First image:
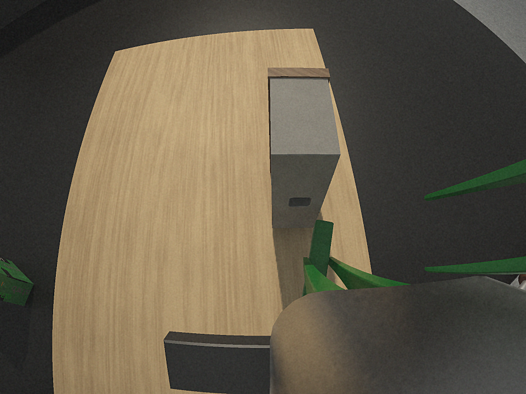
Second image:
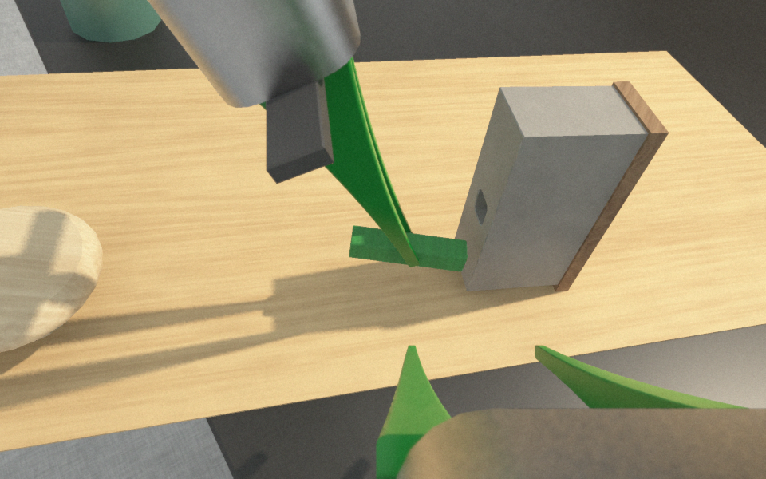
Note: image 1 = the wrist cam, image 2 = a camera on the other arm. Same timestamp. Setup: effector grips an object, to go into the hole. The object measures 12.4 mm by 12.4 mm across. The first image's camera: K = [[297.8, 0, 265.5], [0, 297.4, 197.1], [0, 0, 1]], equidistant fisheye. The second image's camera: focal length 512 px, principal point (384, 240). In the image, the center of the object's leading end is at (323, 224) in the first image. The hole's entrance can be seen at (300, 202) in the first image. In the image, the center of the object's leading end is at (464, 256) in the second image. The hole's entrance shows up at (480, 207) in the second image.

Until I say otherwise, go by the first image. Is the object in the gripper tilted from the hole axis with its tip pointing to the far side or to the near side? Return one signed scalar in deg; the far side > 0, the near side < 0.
4.4
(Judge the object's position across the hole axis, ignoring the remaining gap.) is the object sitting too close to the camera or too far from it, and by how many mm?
too far from the camera, 18.5 mm
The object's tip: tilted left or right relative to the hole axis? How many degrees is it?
11.4° right
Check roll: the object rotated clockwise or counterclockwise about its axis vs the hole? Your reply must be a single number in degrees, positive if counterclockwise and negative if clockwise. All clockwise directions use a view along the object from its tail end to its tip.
-1.3
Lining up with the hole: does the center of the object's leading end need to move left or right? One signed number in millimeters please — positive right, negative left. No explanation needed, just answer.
-14.8
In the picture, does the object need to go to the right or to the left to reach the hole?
It needs to go to the left.
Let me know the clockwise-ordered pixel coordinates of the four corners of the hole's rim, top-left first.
(289, 197), (312, 197), (309, 206), (288, 206)
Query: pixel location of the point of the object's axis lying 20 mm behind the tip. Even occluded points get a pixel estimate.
(319, 251)
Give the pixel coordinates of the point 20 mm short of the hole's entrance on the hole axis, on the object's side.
(301, 232)
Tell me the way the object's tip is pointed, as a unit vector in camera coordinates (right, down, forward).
[0.21, -0.87, 0.45]
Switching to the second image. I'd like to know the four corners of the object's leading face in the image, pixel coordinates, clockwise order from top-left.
(466, 240), (467, 258), (461, 272), (460, 254)
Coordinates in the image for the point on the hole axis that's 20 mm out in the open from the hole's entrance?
(441, 209)
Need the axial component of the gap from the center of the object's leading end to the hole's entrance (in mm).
9.3
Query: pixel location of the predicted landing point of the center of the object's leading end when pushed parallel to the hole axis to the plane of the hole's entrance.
(482, 255)
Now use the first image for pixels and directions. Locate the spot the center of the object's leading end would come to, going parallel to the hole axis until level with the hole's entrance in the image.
(322, 211)
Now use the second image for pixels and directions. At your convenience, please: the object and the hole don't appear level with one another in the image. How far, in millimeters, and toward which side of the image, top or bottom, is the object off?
Toward the bottom, 23.7 mm
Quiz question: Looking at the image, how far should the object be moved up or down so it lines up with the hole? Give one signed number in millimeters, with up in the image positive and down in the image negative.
+23.7 mm
